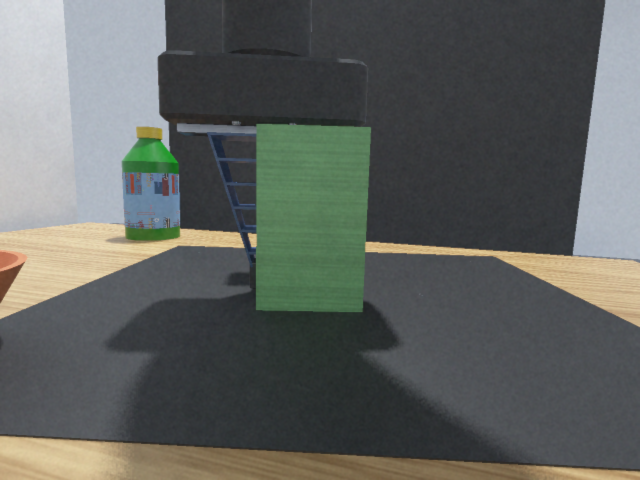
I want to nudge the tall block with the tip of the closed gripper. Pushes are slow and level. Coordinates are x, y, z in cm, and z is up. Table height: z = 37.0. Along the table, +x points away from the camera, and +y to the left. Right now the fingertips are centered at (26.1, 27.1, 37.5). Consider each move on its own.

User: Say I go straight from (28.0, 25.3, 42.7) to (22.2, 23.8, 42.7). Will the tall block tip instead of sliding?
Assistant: Yes.

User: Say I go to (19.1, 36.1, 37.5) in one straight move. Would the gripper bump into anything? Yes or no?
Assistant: Yes

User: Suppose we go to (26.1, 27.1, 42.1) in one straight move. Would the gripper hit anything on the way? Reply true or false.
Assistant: false

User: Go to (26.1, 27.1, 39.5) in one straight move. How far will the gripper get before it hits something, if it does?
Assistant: All the way

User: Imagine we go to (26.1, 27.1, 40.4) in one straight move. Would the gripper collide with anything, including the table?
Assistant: No
